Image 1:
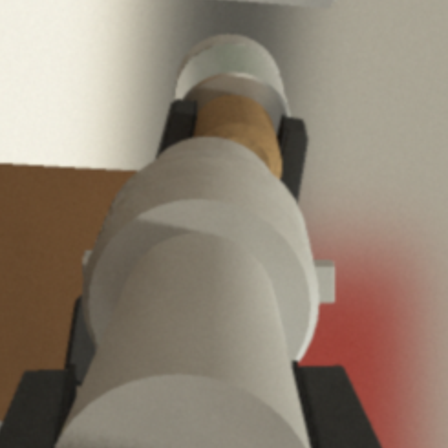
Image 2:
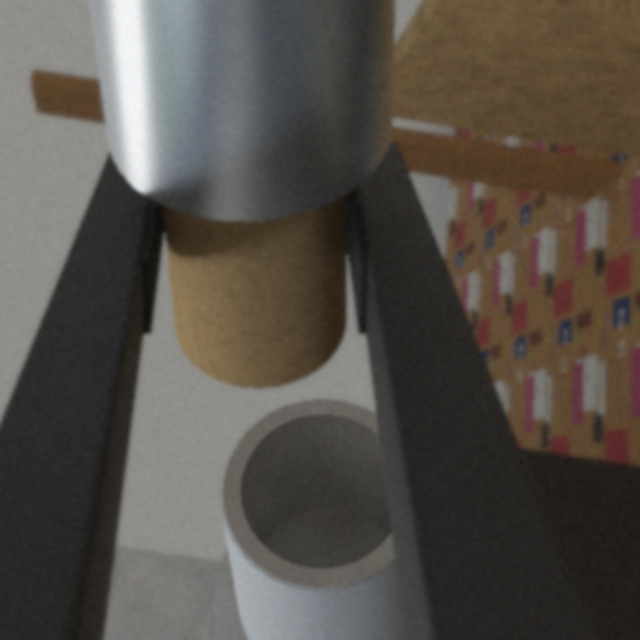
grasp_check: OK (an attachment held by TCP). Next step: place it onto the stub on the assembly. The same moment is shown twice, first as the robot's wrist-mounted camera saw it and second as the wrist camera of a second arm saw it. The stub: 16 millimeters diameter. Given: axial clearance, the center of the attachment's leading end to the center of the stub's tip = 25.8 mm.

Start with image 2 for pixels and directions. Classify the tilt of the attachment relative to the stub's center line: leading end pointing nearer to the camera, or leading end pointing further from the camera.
Nearer
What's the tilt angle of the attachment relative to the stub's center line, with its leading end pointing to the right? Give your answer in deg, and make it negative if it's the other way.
-2
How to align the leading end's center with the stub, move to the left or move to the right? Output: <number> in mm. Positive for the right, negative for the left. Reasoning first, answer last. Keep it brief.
Leading end at [321, 487], stub at [261, 331]
Gap along the axis ≈ 25.8 mm
Pushed straight on, it lands at [318, 317]
Its miss has a component of 57.4 px to the right
Scale that way ≈ 10.62 px/mm
Offset = 57.4 / 10.62 = 5.4 mm
Answer: -5.4
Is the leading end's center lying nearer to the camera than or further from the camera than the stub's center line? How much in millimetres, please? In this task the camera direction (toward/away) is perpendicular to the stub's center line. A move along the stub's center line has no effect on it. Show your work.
Image 2: leading end at [321, 487], stub at [261, 331]
Image 1: leading end at [208, 206], stub at [236, 170]
Let g be the gap along the axis, d the offset away from image 2's camera, and s the offset to the right in image 2
s ≈ 5.4 mm
In image 2 it looks 15.9 mm out along the axis: 0.66 g - 0.75 d + 0.03 s = 15.9
In image 1 it looks 5.0 mm out along the axis: 0.3 g - 0.92 d - 0.27 s = 5.0
Solving: g = 25.2 mm, d = 1.2 mm
Answer: 1.2 mm further
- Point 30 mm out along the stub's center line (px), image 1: [242, 231]
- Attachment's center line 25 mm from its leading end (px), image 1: [203, 257]
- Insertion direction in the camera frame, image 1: [0.04, -0.27, 0.96]
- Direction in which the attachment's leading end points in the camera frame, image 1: [0.07, -0.20, 0.98]
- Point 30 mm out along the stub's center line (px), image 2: [272, 525]
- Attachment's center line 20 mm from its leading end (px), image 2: [330, 585]
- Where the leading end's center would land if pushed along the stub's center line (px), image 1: [207, 157]
